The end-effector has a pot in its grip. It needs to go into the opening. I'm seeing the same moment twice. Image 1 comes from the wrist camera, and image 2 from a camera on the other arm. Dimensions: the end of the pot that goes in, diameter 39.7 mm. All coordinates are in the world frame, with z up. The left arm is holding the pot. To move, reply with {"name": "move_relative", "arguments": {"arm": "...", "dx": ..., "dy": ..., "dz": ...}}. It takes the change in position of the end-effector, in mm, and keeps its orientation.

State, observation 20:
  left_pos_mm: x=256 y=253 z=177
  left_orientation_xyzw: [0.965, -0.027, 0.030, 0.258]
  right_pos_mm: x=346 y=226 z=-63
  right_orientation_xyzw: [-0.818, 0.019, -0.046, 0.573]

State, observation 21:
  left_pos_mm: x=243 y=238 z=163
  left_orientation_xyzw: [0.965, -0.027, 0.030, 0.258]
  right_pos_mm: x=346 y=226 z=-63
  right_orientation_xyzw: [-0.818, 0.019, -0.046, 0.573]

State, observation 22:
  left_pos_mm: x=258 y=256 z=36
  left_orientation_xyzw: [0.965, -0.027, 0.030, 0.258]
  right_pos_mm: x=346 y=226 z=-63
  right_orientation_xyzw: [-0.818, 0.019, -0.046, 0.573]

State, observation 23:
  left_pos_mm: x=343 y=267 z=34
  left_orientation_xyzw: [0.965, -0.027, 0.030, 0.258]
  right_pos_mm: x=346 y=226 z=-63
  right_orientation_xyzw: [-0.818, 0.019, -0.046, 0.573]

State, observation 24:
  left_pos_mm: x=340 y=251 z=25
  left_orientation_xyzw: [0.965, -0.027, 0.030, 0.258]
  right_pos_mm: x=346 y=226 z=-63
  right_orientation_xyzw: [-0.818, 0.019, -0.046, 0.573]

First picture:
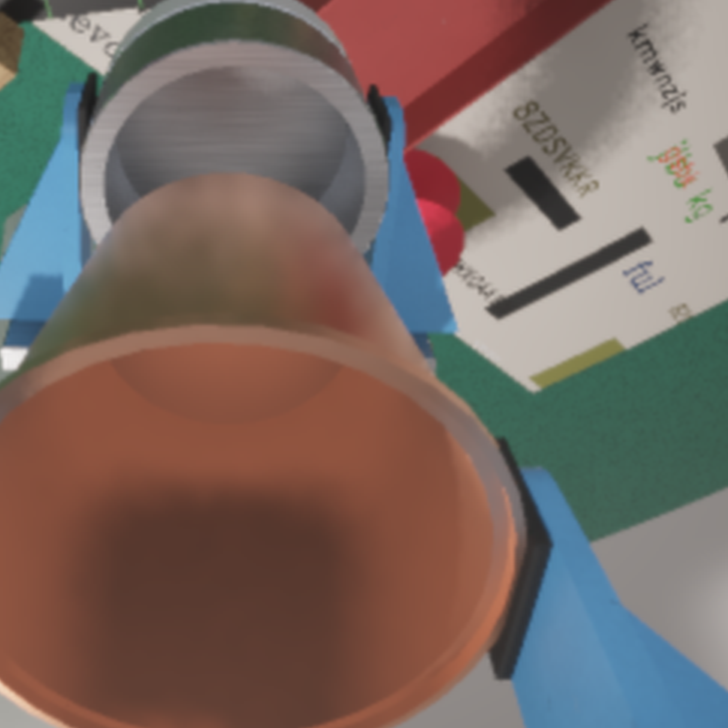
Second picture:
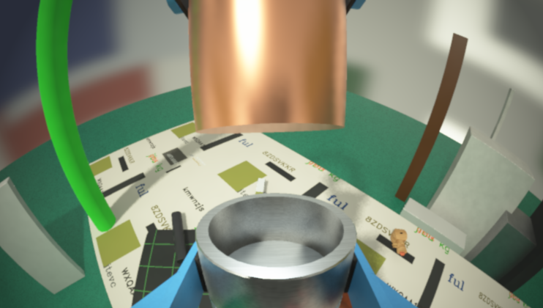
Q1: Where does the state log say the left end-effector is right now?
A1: x=340 y=251 z=25
